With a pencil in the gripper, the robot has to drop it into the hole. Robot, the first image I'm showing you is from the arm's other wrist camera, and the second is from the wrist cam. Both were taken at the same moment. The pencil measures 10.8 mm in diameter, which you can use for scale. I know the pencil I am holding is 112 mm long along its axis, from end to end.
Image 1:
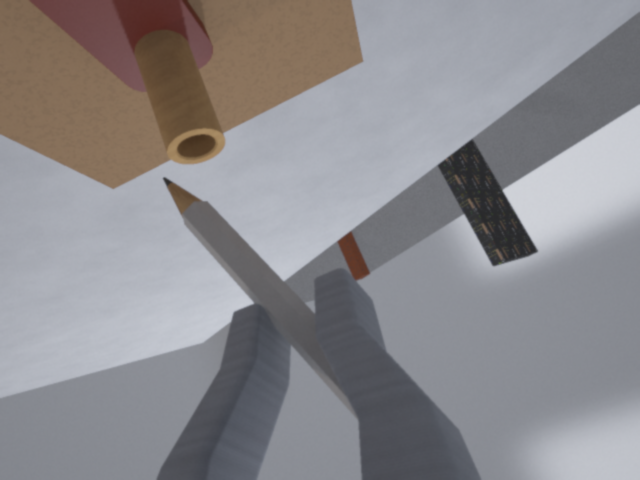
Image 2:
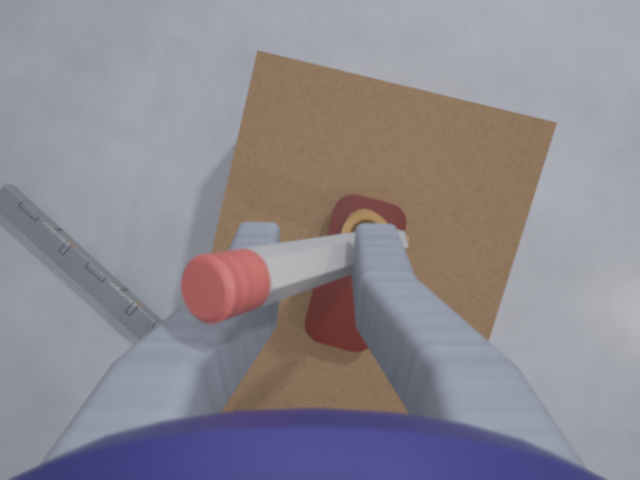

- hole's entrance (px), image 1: (197, 147)
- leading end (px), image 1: (164, 178)
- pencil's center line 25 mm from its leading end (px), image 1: (205, 222)
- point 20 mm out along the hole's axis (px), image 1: (215, 198)
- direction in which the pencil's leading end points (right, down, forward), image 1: [-0.67, -0.63, 0.39]
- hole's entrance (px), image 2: (366, 236)
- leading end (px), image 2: (409, 238)
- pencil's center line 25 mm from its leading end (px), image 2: (388, 243)
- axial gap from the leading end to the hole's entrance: 2.2 mm
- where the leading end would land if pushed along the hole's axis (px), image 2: (408, 237)
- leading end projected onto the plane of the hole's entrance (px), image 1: (162, 172)
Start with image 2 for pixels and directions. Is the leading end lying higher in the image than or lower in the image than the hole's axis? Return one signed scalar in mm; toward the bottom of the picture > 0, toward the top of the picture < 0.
0.3
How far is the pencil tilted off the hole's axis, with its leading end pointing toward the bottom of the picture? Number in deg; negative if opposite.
1
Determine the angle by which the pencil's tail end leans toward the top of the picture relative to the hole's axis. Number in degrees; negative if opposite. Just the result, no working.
1
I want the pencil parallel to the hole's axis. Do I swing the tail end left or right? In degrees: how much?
23° right
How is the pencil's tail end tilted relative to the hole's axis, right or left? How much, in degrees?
23° left
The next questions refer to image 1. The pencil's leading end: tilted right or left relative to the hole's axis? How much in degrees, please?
19° left
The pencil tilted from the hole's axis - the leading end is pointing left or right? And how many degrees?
19° left
